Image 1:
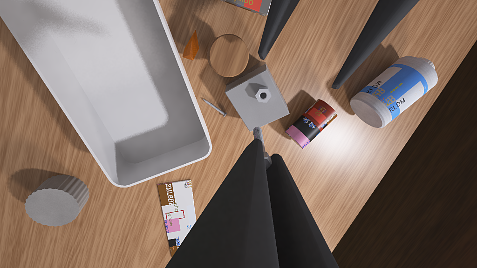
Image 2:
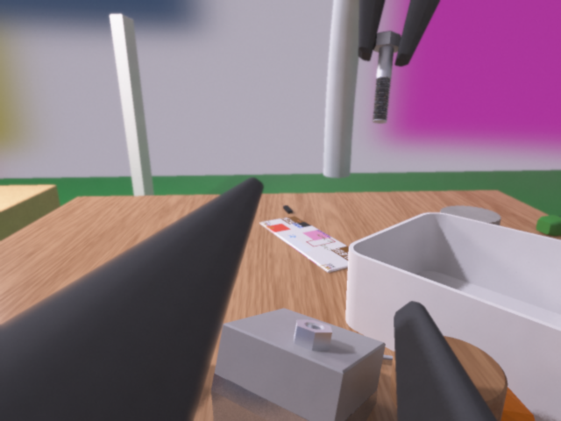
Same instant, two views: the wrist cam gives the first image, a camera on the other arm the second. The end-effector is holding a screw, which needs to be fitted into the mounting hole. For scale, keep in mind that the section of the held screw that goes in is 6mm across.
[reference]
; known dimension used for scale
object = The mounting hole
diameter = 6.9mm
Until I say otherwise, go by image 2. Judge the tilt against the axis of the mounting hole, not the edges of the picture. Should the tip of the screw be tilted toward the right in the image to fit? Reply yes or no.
no

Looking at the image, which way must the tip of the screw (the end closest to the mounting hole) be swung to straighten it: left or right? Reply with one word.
left

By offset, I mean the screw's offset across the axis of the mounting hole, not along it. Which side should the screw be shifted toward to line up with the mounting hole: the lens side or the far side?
the far side

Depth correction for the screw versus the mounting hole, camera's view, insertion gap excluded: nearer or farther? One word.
farther

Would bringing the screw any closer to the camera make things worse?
Yes

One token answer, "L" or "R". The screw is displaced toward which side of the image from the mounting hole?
R

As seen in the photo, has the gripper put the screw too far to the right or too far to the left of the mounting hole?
It has put it too far to the right.

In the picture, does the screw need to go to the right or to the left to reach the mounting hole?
It needs to go to the left.
